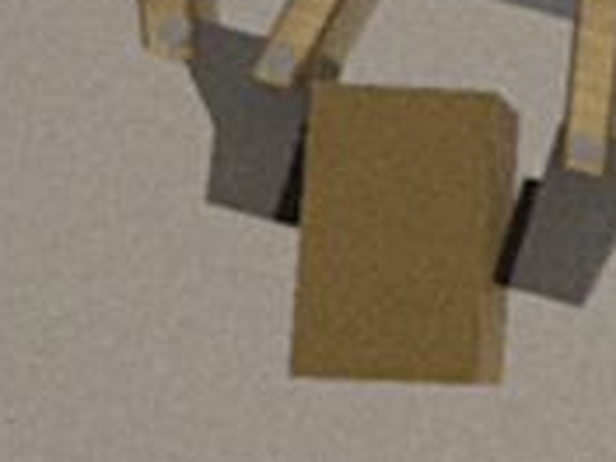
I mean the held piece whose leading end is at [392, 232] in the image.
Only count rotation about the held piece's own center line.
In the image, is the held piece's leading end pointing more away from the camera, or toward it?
toward

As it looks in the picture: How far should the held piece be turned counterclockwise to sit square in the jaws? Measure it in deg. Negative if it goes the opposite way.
-13
